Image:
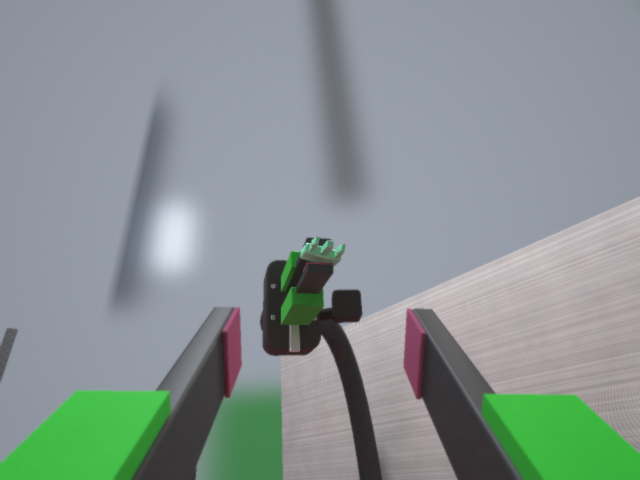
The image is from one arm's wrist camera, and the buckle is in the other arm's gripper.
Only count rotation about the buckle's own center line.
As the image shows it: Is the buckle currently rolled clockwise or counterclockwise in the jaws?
Clockwise
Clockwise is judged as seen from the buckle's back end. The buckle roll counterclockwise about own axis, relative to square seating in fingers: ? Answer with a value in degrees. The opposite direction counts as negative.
11.0
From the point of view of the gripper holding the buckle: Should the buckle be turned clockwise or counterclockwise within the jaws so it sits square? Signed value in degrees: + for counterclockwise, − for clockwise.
-11.0
